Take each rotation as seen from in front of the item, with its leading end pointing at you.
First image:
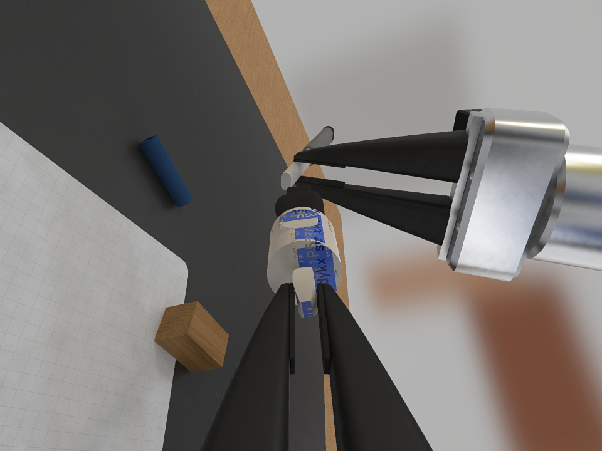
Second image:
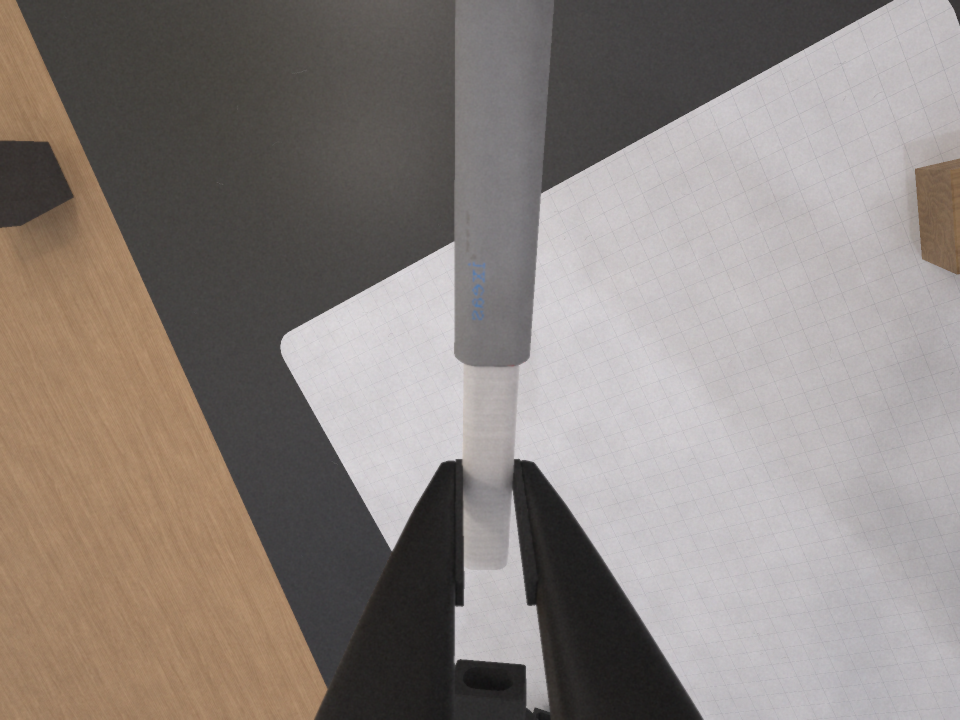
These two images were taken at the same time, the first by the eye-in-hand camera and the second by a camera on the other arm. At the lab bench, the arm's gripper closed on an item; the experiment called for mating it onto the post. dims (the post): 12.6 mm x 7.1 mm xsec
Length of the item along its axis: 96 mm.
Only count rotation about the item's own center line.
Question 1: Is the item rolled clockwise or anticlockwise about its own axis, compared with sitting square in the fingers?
Clockwise

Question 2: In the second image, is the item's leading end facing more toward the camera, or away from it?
Toward
